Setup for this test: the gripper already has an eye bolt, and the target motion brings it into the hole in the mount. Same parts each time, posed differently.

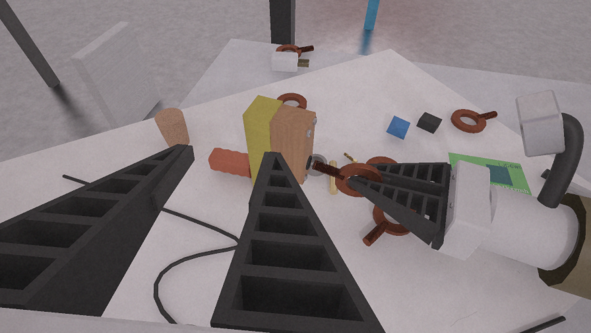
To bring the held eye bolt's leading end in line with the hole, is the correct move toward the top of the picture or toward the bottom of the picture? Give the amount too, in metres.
Up, 0.0003 m
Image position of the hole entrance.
(309, 162)
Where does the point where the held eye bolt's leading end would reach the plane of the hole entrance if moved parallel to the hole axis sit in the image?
(310, 163)
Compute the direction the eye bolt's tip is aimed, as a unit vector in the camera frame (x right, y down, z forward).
[-0.93, -0.34, -0.15]
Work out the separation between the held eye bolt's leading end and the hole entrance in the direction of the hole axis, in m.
0.0035 m

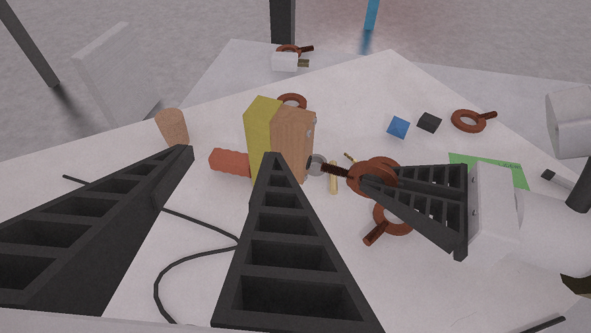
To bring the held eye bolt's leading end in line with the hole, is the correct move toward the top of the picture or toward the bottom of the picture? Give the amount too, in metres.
0.0000 m
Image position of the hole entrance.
(309, 162)
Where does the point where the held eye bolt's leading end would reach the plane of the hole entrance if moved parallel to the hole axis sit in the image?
(309, 162)
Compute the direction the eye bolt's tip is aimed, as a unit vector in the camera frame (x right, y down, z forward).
[-0.94, -0.28, 0.21]
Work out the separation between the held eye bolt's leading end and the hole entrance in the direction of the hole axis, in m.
0.0116 m

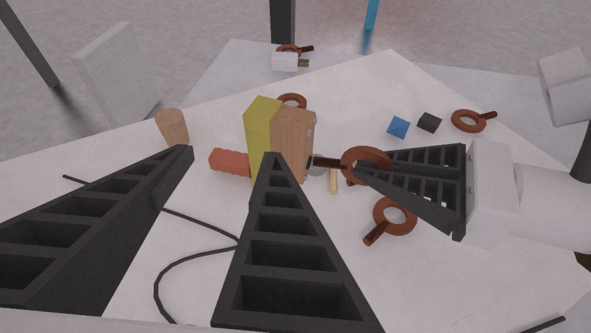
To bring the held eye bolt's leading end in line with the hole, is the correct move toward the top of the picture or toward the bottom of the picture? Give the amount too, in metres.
Down, 0.0026 m
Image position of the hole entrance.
(309, 162)
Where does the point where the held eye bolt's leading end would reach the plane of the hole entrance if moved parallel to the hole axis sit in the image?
(310, 160)
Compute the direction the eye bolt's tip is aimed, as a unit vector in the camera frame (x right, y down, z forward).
[-0.95, -0.12, 0.30]
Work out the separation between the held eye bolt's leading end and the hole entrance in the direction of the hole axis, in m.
0.0037 m

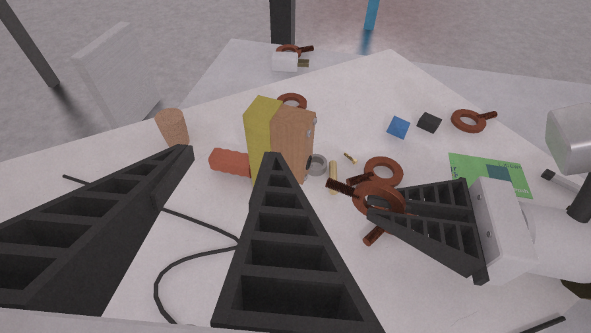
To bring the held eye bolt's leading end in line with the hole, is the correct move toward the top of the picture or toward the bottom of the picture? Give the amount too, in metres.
Up, 0.0122 m
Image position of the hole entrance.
(309, 162)
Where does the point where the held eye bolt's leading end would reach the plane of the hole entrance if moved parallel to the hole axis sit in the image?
(304, 175)
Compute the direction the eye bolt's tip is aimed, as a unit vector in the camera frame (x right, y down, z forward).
[-0.90, -0.35, 0.27]
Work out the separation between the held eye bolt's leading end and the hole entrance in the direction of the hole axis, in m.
0.0214 m

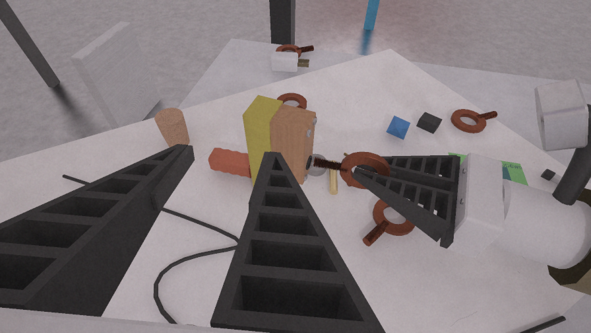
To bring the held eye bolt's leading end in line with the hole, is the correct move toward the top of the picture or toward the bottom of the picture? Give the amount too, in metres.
Down, 0.0022 m
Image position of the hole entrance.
(309, 162)
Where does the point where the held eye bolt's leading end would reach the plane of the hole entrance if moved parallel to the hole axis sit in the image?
(310, 160)
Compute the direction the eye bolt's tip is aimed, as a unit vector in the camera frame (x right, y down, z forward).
[-0.97, -0.19, 0.14]
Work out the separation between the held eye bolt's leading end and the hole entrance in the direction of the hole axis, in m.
0.0034 m

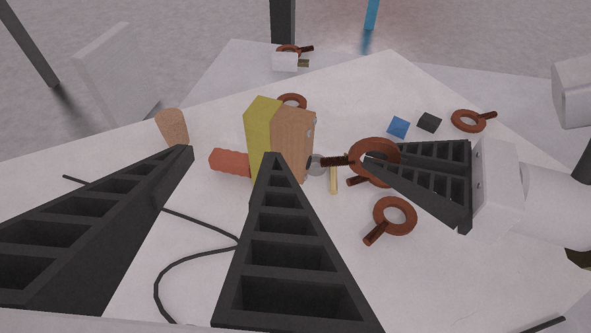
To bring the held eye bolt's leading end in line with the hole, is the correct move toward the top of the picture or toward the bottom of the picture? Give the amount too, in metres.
Down, 0.0033 m
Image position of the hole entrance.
(309, 162)
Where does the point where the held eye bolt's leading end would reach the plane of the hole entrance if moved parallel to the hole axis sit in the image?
(310, 159)
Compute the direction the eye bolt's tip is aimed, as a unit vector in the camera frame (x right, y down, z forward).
[-0.96, 0.07, 0.27]
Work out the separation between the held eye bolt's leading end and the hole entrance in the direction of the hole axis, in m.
0.0105 m

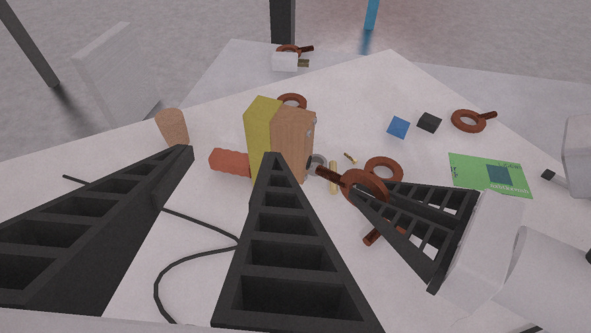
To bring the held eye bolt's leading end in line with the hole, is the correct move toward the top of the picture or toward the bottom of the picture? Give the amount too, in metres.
Up, 0.0035 m
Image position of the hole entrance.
(309, 162)
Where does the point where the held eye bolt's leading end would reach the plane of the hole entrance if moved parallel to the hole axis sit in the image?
(308, 166)
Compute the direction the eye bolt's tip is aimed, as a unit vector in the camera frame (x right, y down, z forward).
[-0.80, -0.40, 0.45]
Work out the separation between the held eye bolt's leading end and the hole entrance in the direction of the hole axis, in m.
0.0092 m
